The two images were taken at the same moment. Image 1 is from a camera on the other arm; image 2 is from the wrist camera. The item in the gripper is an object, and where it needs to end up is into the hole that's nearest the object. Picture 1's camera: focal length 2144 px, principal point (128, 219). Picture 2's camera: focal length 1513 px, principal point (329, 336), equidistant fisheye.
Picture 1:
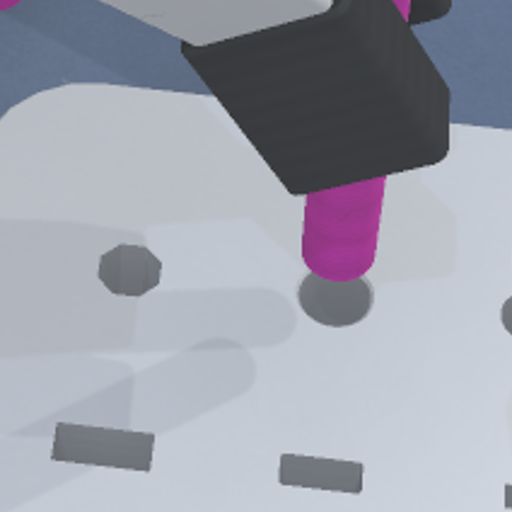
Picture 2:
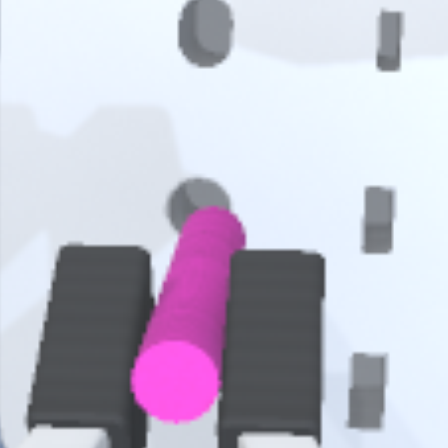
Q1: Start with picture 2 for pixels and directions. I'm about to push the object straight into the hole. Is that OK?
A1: Not yet. Tilt the object's back end 2° toward the top of the picture, pivoting on its leading end. Shift the object 2.9 mm left and 0.9 mm toward the top of the picture. Then slide it straight in.
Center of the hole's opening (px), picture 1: (335, 294)
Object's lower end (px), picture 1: (338, 250)
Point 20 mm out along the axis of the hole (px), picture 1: (356, 176)
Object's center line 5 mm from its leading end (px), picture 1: (341, 221)
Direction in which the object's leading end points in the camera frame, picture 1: [0.02, 0.58, 0.82]
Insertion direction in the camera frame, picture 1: [-0.03, 0.60, 0.80]
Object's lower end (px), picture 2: (213, 238)
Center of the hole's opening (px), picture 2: (198, 210)
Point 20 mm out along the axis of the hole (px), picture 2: (178, 247)
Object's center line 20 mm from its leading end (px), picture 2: (199, 289)
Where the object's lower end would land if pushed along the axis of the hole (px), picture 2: (222, 217)
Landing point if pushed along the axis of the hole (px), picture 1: (326, 316)

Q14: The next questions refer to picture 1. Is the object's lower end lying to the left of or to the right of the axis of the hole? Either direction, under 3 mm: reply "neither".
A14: neither
